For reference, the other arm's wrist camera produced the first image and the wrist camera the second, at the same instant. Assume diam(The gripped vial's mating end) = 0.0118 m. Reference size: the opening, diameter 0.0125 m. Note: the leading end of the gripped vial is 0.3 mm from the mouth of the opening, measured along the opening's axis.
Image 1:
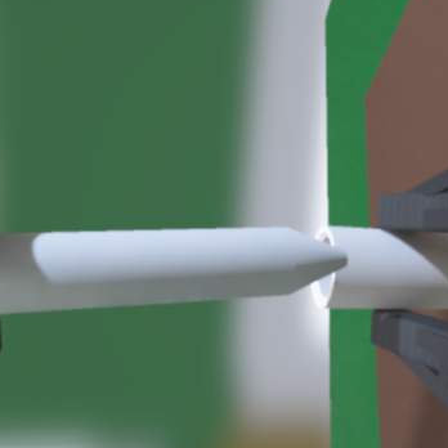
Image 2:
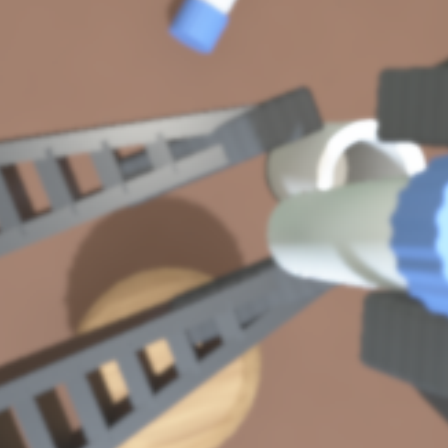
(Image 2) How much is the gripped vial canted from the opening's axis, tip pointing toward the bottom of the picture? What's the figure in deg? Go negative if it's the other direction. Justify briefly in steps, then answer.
Tip at (291, 233)
50 mm back along its center line: (396, 233)
If it were straight, that would be at (397, 276)
The difference has a component of 41.0 px toward the top of the picture
At about 9.57 px/mm, that's 41.0 / 9.57 = 4.3 mm
Its rear end leans asin(4.3 / 50) = 5° that way, so its tip points toward the bottom of the picture
Answer: +5
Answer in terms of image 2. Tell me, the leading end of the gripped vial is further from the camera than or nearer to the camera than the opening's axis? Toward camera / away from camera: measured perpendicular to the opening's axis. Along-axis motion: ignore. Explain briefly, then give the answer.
Image 2: tip at (291, 233), opening at (372, 177)
Image 1: tip at (345, 258), opening at (322, 266)
Let g be the gap along the axis, d the offset away from image 2's camera, and s the offset downward in image 2
s ≈ 11.0 mm
In image 2 it looks -10.7 mm out along the axis: 0.29 g + 0.95 d - 0.1 s = -10.7
In image 1 it looks -4.1 mm out along the axis: 0.95 g + 0.22 d - 0.2 s = -4.1
Solving: g = 0.4 mm, d = -10.2 mm
Answer: nearer
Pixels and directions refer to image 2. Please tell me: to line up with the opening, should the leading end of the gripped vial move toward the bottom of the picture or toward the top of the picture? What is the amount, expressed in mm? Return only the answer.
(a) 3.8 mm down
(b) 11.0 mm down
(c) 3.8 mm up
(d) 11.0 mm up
d
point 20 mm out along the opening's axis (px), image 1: (222, 263)
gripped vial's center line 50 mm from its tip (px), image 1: (27, 272)
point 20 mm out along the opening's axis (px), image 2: (415, 184)
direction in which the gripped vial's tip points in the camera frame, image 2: [-0.27, 0.10, 0.96]
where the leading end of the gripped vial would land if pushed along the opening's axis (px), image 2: (291, 233)
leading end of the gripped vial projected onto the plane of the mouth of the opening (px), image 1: (346, 258)
